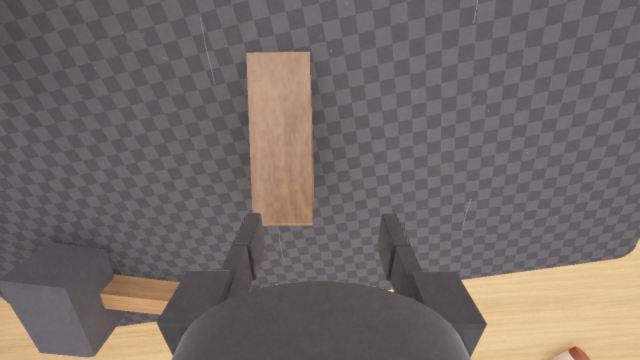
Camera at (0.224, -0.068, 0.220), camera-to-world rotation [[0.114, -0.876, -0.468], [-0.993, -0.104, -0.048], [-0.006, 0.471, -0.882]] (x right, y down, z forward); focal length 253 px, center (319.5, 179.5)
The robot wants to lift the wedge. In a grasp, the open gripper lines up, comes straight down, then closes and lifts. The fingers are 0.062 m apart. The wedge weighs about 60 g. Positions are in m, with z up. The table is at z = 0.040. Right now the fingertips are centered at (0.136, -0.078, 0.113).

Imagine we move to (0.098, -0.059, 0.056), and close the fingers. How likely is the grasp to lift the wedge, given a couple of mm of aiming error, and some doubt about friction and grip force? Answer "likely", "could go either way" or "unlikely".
unlikely
